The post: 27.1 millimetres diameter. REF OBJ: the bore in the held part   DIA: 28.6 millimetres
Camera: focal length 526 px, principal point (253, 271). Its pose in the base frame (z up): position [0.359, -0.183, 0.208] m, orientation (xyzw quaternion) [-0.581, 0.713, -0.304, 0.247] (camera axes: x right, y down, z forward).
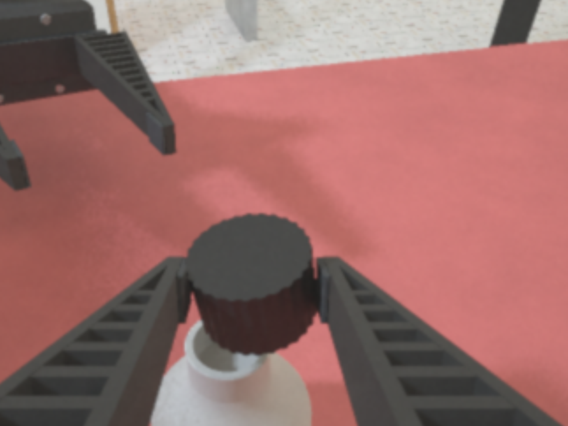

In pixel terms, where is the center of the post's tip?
(228, 342)
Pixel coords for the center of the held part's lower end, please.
(258, 308)
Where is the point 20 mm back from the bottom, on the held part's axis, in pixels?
(248, 258)
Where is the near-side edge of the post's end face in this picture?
(227, 377)
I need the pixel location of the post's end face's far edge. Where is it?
(228, 311)
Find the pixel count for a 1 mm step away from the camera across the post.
2.5
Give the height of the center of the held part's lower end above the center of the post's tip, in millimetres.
17 mm
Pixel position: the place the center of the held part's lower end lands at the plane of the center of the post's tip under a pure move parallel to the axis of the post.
(258, 344)
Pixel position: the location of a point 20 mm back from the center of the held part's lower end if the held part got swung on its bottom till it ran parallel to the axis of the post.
(259, 257)
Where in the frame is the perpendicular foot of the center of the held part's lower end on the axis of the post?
(226, 306)
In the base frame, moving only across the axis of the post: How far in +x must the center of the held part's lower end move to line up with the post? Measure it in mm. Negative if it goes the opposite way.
3
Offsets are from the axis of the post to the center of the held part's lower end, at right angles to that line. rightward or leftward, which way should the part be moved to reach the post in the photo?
leftward
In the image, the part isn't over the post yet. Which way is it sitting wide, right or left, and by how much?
Right, 9 mm
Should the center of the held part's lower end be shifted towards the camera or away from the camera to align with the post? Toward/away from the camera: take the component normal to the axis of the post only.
away
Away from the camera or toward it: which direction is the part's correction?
Away from the camera.
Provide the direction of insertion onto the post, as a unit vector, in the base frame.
[0.00, 0.00, -1.00]
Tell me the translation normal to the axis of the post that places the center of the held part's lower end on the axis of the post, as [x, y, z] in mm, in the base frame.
[2.7, 9.1, 0.0]
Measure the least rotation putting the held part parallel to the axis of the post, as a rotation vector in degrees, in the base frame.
[8, -2, 0]
